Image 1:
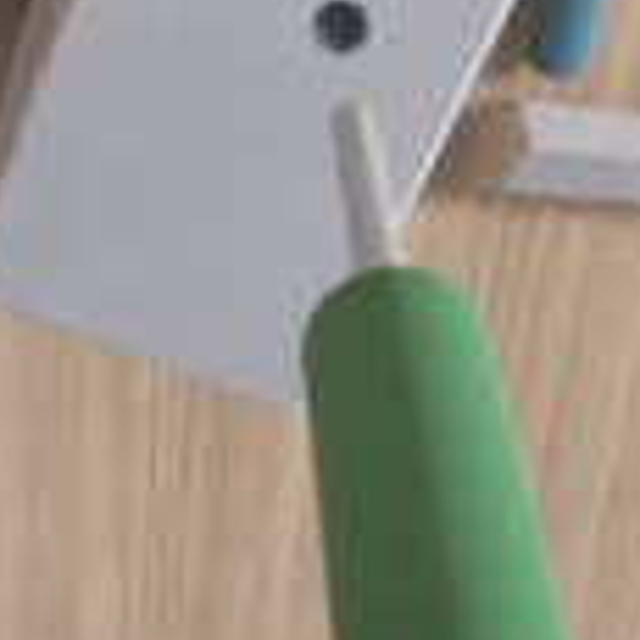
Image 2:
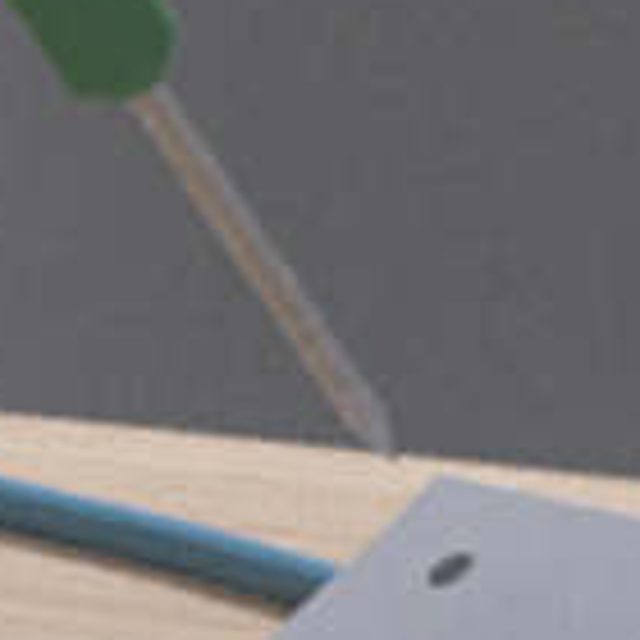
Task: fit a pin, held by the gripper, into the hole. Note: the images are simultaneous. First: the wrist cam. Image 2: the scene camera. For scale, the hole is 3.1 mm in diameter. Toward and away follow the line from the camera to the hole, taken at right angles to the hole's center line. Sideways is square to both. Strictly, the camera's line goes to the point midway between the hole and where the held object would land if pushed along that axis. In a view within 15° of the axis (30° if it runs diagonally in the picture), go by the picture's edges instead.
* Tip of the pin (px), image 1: (347, 101)
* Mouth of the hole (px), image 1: (340, 27)
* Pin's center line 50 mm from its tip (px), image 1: (440, 598)
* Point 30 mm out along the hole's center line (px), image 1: (333, 315)
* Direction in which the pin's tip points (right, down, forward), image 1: [-0.02, -0.46, 0.89]
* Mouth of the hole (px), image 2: (450, 569)
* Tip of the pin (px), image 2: (396, 462)
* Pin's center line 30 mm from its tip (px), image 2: (125, 61)
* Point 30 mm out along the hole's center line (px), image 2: (215, 185)
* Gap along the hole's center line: 8.2 mm
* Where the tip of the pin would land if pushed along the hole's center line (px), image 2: (458, 564)
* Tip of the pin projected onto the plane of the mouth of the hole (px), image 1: (348, 34)
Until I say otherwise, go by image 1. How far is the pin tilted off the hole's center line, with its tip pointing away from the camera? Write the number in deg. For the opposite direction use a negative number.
7
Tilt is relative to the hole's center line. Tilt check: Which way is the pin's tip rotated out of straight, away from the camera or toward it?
The tip is rotated 7° away from the camera.
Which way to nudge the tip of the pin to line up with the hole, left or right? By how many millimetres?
Left, 0.4 mm
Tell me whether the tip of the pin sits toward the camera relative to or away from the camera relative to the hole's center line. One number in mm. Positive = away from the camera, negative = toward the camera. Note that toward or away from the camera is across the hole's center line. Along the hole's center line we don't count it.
0.4
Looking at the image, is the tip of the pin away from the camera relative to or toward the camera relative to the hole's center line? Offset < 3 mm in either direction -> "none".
none
